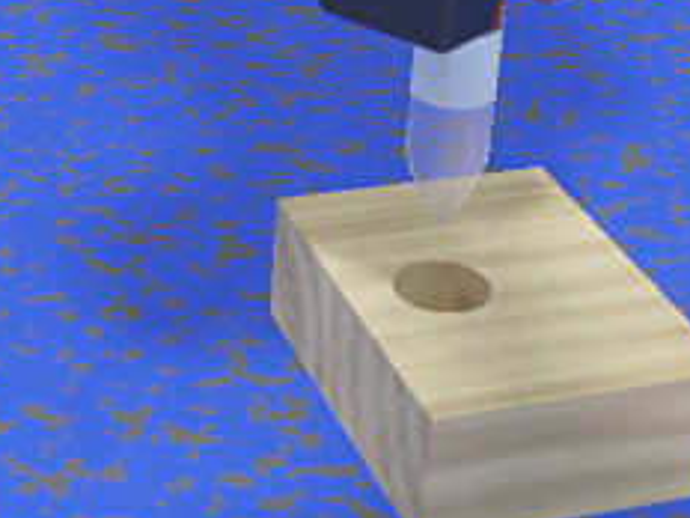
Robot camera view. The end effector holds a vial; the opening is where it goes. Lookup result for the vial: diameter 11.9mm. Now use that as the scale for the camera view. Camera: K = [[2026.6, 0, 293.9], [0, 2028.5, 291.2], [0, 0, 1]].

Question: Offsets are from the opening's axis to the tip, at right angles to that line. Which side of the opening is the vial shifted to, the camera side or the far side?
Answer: The far side, 3.5 mm.
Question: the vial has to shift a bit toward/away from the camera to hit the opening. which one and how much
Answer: toward, 3.5 mm
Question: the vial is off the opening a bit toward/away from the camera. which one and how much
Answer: away, 3.5 mm
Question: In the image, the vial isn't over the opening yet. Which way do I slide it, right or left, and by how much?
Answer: Right, 1.4 mm
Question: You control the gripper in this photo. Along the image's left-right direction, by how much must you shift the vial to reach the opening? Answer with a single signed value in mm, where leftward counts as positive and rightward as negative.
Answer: -1.4 mm
